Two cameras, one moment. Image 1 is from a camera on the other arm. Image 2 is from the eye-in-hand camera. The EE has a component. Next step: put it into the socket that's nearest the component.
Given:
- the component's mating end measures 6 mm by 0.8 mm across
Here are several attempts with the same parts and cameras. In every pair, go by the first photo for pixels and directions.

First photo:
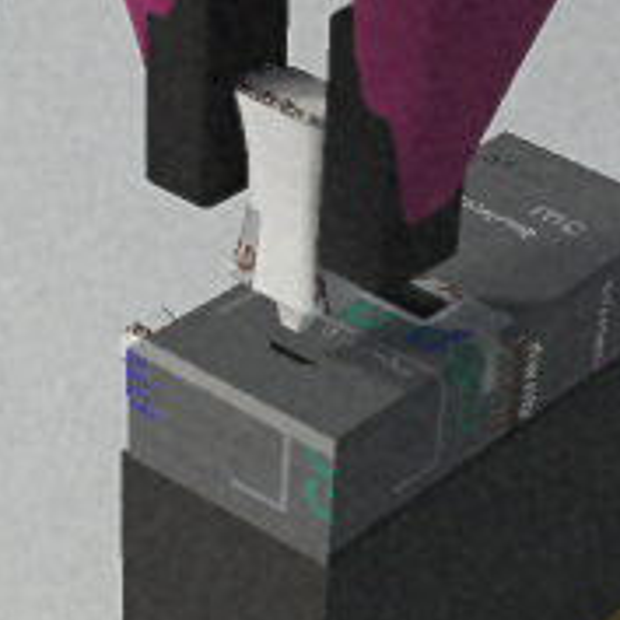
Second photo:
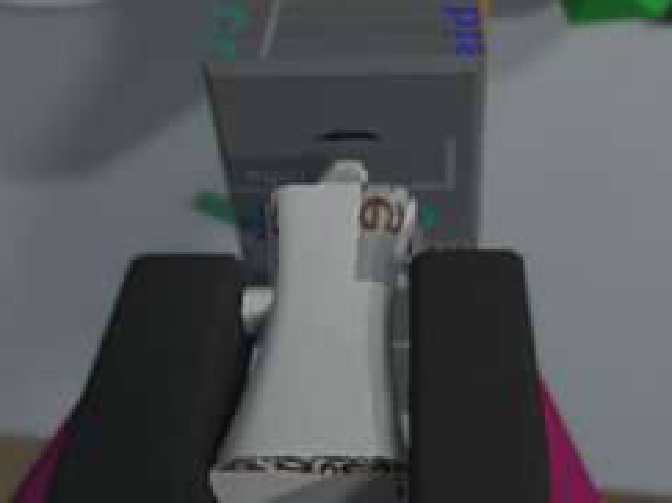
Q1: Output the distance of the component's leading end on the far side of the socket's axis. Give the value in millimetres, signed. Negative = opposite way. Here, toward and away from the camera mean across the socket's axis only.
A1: 0.0
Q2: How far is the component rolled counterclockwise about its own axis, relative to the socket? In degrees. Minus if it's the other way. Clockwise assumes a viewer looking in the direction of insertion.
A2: 0
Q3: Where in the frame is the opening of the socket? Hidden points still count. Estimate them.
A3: [289, 354]
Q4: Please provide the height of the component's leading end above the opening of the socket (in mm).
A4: 3.3

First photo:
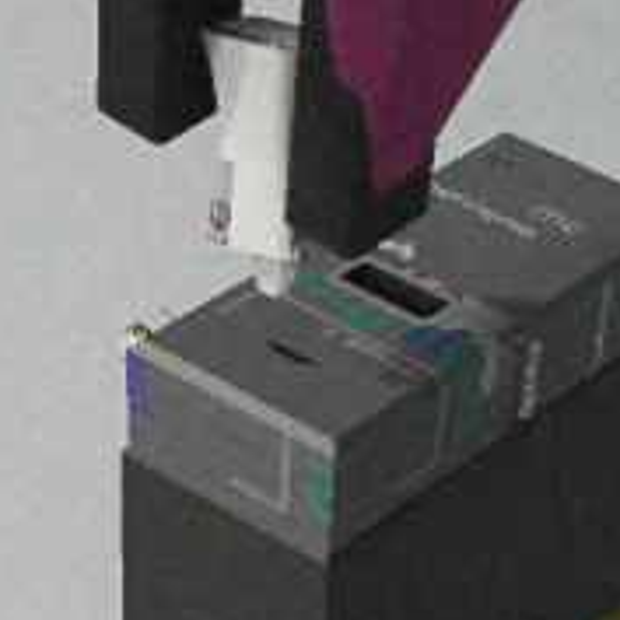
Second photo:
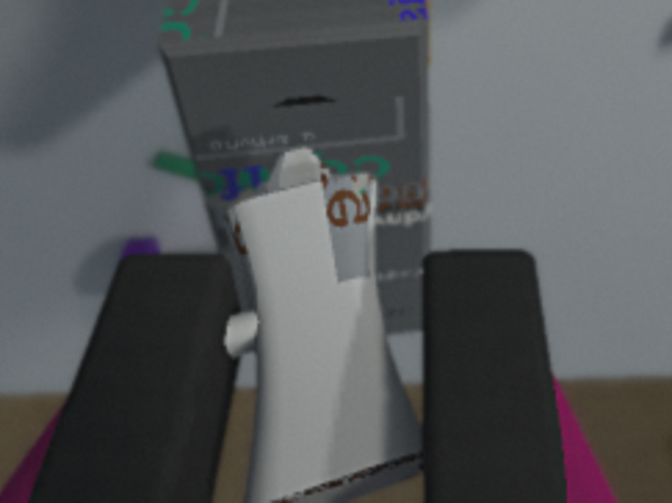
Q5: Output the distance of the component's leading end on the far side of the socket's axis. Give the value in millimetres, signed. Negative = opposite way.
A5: -3.3
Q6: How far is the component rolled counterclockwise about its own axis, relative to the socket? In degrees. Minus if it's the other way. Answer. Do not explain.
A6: 0
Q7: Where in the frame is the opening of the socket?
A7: [289, 354]
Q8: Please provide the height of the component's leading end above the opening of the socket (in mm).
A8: 9.2
